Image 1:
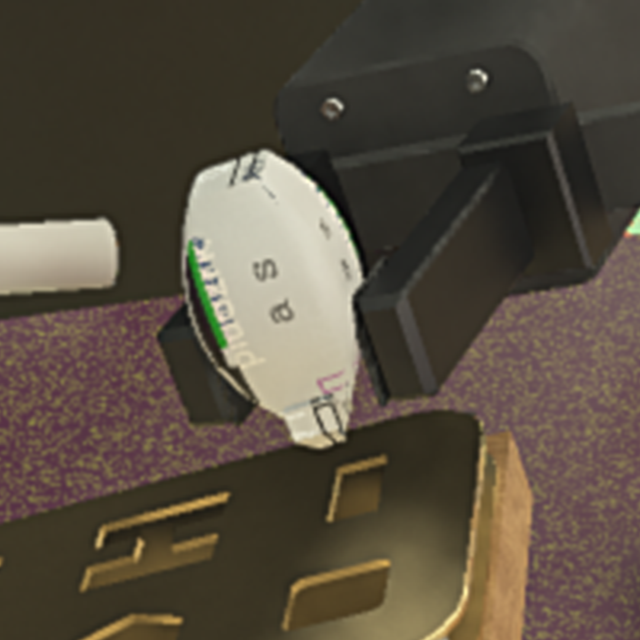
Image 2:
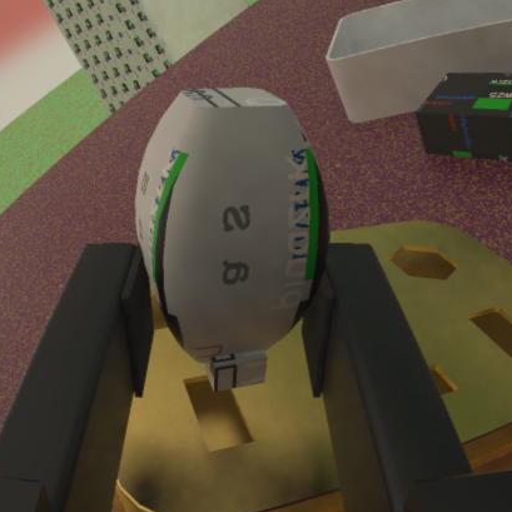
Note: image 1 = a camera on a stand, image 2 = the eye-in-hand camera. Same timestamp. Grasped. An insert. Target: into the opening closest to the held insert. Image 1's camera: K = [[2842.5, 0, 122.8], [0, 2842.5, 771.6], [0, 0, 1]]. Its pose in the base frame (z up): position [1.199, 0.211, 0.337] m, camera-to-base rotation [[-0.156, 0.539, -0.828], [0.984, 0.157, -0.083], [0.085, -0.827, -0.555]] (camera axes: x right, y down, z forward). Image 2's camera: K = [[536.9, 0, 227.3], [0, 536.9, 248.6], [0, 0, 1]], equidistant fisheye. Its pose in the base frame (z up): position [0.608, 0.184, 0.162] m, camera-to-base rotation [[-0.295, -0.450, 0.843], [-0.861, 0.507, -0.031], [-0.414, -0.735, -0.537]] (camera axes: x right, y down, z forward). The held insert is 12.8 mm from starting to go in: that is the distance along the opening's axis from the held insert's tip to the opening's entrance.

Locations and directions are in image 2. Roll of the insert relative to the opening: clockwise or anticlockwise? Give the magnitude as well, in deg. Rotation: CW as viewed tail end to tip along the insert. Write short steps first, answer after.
Across its tip, its midline runs from [209, 370] to [232, 367]
Matched to the opening, that would run from [209, 370] to [232, 367]
So it's rolled about 0°
Final answer: 0 degrees
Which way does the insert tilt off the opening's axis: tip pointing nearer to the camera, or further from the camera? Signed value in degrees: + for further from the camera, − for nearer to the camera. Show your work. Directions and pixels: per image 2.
Tip at [220, 368]
50 mm back along its center line: [230, 133]
If it were straight, that would be at [219, 134]
The difference has a component of 0.7 px further from the camera
At about 1.64 px/mm, that's 0.7 / 1.64 = 0.4 mm
Its tail end leans asin(0.4 / 50) = 0° that way
Final answer: 0
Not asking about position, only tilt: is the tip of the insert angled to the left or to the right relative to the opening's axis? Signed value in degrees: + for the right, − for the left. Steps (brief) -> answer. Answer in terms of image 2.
Tip at [220, 368]
50 mm back along its center line: [230, 133]
If it were straight, that would be at [219, 134]
The difference has a component of 11.7 px to the right
At about 6.05 px/mm, that's 11.7 / 6.05 = 1.9 mm
Its tail end leans asin(1.9 / 50) = 2° that way, so its tip points to the left
Final answer: -2
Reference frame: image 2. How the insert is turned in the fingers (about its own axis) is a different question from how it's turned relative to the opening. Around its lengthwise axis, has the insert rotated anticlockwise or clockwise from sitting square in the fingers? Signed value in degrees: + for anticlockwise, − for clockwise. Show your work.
Across its tip, its midline runs from [209, 370] to [232, 367]
Square in the fingers, that would run from [208, 368] to [233, 369]
So it's rolled about 17° anticlockwise
Final answer: 17
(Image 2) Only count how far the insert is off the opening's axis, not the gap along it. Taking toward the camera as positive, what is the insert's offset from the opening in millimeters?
0.9 mm
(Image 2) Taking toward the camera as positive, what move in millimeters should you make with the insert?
-0.9 mm
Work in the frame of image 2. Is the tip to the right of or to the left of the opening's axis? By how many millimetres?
1.0 mm right
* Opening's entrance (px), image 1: [357, 488]
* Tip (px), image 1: [334, 430]
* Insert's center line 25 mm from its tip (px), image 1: [288, 319]
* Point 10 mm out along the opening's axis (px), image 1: [341, 444]
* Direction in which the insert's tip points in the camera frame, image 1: [0.38, 0.81, 0.45]
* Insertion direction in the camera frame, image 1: [0.35, 0.81, 0.46]
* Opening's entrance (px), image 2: [216, 408]
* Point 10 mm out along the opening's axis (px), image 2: [216, 376]
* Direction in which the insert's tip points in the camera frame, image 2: [-0.04, 0.89, 0.46]
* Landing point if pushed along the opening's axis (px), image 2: [221, 411]
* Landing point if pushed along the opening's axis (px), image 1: [354, 486]
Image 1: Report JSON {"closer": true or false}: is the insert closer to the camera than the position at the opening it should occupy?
{"closer": false}
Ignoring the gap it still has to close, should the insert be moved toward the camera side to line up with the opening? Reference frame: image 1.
Yes
